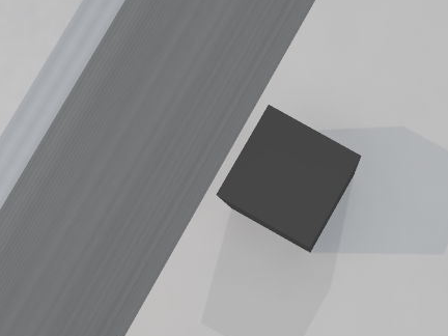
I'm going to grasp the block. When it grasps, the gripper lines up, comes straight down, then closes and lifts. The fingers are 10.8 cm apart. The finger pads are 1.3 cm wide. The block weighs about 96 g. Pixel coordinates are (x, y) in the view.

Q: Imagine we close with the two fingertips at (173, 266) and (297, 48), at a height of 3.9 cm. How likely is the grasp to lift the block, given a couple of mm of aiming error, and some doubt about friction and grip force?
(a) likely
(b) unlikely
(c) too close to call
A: c
